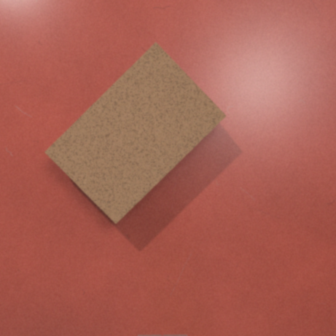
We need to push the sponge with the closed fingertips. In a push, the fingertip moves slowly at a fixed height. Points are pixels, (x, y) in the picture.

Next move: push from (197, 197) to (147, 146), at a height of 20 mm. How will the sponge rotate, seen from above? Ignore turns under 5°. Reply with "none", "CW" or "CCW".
none
